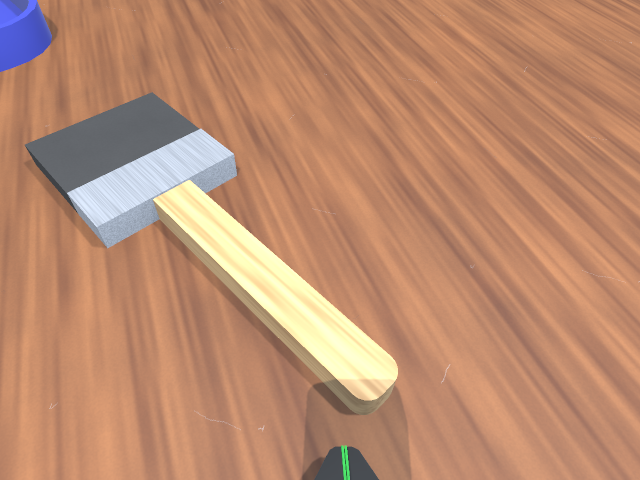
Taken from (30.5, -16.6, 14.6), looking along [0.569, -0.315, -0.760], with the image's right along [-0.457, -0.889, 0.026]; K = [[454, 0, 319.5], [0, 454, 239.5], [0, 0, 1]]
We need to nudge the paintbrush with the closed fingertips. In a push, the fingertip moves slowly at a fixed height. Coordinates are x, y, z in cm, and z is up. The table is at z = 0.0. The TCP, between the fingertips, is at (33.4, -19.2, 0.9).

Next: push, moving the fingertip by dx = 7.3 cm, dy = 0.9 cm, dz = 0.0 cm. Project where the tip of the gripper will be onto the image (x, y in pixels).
(225, 277)

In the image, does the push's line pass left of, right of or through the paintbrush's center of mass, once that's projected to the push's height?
Through it

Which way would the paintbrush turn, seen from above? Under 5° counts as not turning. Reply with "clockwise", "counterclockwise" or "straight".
straight
